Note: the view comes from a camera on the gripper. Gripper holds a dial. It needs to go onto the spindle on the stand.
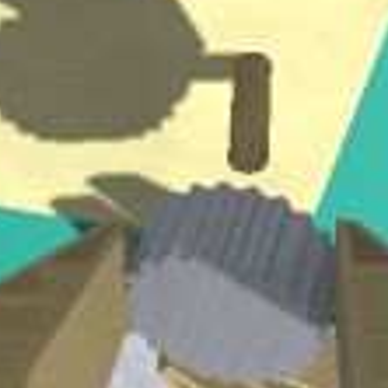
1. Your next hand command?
Tilt the dial's tail end 12 degrees to the right, pivoting on its leading end. Move the dial 1 mm nearer to the camera. Then slide it straight on.
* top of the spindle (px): [248, 159]
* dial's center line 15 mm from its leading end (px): [221, 319]
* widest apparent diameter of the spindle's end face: 41 px
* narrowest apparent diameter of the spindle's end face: 29 px
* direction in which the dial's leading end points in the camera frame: [0.21, -0.74, 0.64]
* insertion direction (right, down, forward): [0.00, -0.75, 0.66]
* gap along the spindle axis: 21 mm
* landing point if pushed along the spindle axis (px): [248, 165]
